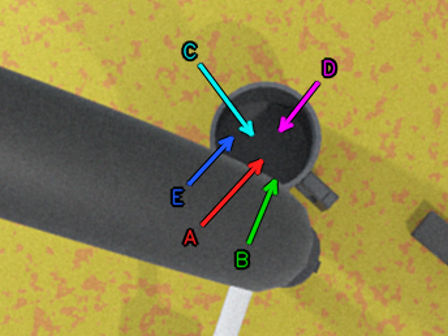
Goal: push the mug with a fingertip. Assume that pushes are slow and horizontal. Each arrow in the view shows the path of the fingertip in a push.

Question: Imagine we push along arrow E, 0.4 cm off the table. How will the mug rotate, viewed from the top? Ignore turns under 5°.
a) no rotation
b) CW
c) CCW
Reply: b
